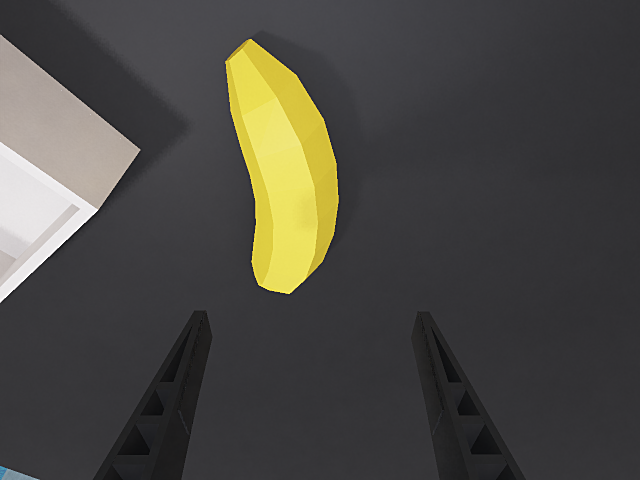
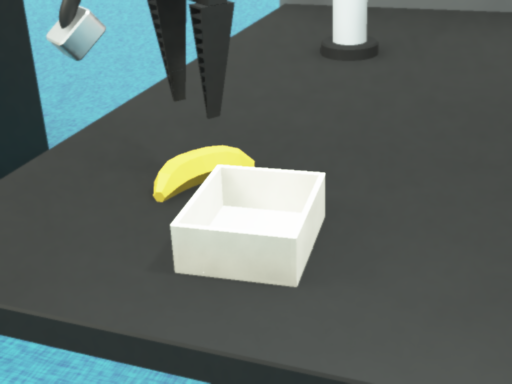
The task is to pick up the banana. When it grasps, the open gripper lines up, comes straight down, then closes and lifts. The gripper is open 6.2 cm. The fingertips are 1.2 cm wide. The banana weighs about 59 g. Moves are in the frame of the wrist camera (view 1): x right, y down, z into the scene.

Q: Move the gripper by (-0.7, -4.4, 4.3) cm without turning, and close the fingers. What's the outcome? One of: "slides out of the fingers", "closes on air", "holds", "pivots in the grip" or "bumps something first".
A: holds

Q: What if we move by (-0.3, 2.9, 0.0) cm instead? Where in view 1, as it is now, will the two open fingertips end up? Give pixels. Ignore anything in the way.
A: (199, 419) and (404, 419)

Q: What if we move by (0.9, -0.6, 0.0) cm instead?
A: (239, 303) and (443, 304)

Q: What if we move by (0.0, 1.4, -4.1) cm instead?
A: (154, 436) and (460, 436)

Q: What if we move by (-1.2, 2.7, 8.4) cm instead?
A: (230, 344) and (353, 344)
